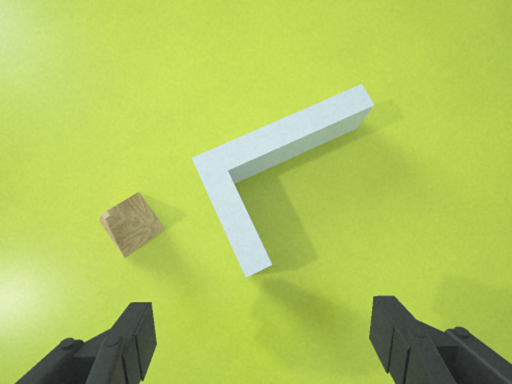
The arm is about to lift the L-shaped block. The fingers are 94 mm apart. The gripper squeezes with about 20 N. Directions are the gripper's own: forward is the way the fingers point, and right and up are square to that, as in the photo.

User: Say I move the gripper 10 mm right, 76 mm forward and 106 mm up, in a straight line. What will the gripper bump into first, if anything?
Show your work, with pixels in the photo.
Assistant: Path of the gripper's tip: (263, 320) to (274, 72)
Height above the table: 60 mm to 46 mm
Nothing is in the way.
Answer: Nothing
